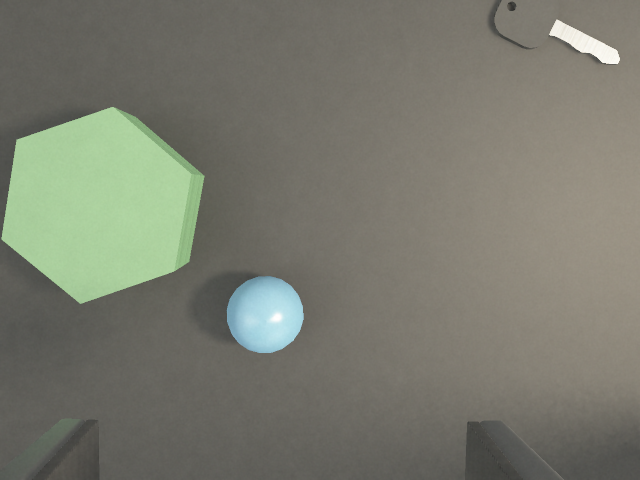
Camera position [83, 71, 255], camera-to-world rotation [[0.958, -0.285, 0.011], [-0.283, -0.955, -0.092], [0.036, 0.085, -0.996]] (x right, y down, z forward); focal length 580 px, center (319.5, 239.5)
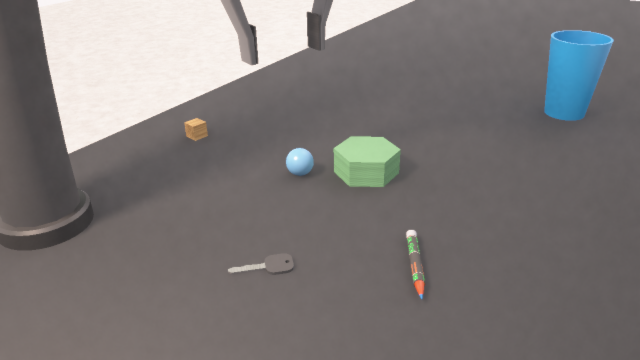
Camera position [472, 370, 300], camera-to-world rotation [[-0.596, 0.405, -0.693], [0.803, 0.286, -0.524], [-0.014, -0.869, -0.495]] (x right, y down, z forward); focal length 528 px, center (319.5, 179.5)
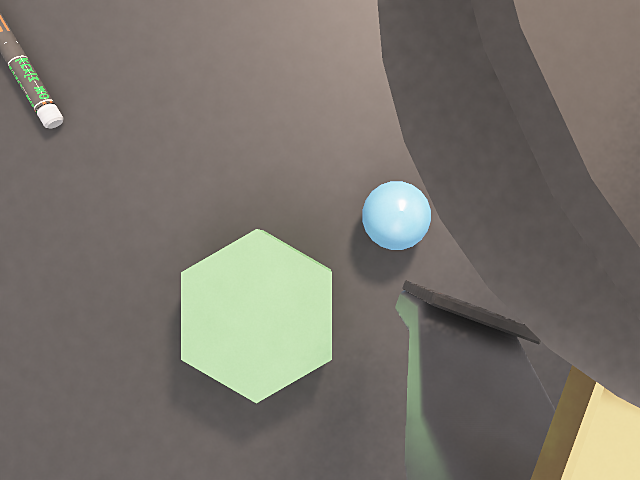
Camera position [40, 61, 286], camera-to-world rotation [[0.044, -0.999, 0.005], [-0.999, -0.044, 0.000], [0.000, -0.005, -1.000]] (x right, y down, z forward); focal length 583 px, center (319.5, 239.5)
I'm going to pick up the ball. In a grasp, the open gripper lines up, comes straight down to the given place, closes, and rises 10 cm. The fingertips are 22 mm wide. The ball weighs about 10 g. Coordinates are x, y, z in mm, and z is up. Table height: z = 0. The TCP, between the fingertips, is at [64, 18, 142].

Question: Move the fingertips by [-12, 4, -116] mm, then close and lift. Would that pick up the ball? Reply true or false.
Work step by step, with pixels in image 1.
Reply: Open fingertips: [168, 329] and [352, 330]
Their height above the table: 26 mm
Way in: clear.
The fingers overlap it by 5 mm from their tips.
They meet a corner or a slope.
That's too steep for friction to hold.
Answer: false

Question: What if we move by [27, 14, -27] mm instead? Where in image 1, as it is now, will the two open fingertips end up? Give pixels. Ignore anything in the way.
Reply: [228, 333] and [524, 336]

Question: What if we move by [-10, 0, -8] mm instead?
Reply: [69, 465] and [411, 466]

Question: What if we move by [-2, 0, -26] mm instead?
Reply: [129, 421] and [427, 423]
